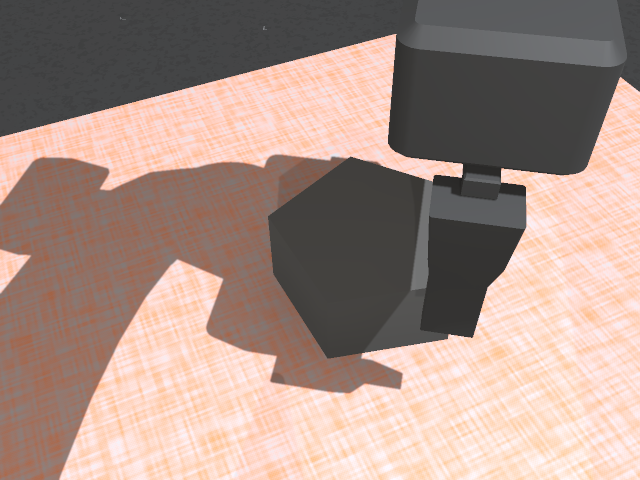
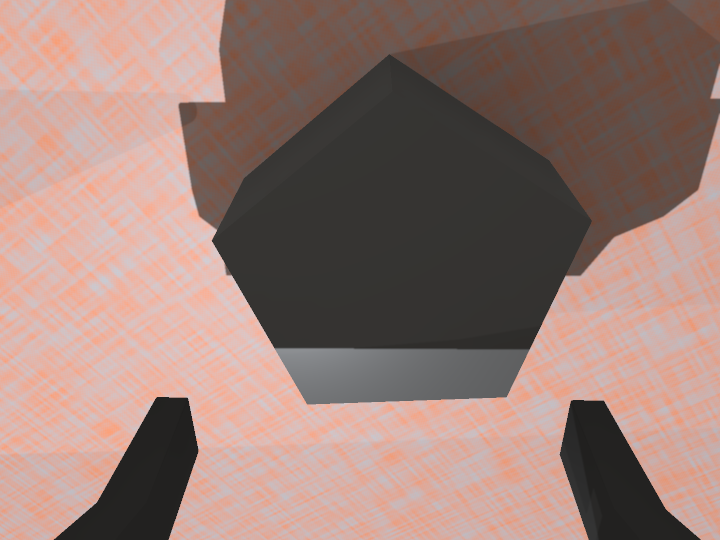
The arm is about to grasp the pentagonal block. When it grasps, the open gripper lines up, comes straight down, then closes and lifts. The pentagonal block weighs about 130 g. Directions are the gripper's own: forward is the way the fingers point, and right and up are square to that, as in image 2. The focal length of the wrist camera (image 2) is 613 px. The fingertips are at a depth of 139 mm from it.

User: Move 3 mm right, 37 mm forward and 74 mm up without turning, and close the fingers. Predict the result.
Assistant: It slips out as the fingers close.

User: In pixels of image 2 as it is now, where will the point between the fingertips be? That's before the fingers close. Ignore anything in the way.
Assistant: (393, 56)

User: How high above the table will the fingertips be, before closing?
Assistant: 11 mm

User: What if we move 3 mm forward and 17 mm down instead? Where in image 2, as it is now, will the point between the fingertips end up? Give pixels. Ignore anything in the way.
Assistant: (377, 467)

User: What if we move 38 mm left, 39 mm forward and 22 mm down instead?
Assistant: (250, 385)

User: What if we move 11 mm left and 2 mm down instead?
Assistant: (328, 434)

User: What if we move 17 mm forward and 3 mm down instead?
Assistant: (377, 388)

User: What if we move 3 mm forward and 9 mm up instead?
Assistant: (377, 387)
